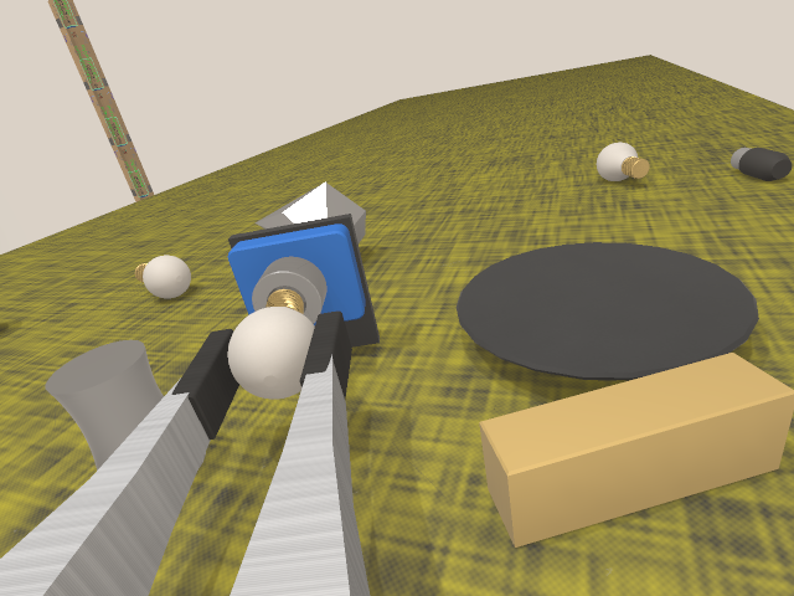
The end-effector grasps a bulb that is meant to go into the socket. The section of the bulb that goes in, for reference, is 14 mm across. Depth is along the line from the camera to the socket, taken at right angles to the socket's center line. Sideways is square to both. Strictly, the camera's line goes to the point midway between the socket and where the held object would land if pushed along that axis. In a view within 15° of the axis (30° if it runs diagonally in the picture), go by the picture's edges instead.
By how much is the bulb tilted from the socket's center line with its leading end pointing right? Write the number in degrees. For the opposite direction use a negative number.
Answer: -7
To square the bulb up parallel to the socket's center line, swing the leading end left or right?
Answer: Right
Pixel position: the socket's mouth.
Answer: [286, 303]
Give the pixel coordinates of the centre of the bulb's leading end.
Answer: [285, 304]
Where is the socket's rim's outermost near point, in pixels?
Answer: [294, 287]
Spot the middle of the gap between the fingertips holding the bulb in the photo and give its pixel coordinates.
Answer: [282, 341]
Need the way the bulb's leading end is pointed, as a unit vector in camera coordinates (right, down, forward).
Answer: [-0.11, -0.48, 0.87]
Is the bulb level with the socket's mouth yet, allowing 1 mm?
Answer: Yes
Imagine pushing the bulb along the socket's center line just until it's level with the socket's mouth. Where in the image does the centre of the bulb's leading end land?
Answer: [286, 303]
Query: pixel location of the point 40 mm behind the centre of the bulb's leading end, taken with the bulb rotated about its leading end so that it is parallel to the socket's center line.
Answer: [257, 365]
